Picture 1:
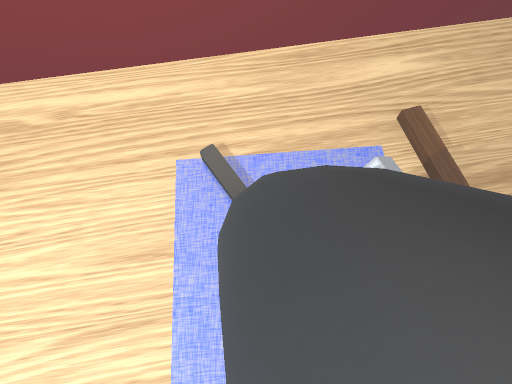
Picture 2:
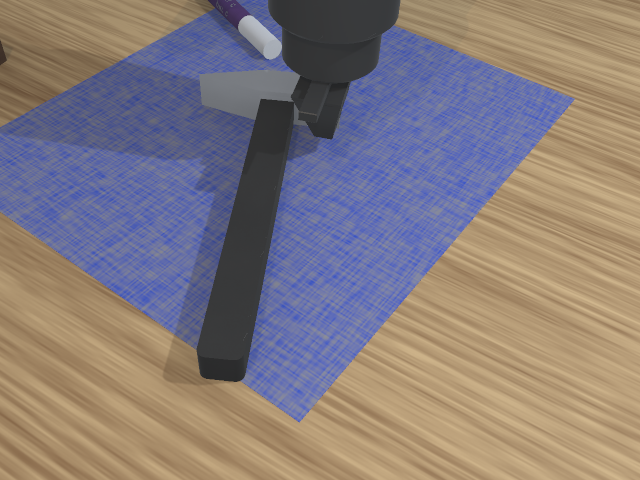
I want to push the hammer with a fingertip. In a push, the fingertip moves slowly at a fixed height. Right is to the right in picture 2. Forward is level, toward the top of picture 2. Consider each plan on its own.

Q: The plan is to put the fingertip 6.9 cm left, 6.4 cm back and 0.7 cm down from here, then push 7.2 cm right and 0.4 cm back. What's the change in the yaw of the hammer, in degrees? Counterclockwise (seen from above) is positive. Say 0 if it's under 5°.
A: 37

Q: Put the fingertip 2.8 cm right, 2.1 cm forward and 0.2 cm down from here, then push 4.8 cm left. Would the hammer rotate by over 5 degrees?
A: No

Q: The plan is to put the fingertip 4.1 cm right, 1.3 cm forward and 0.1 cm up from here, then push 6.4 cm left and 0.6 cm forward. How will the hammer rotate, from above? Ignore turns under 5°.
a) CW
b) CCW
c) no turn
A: c
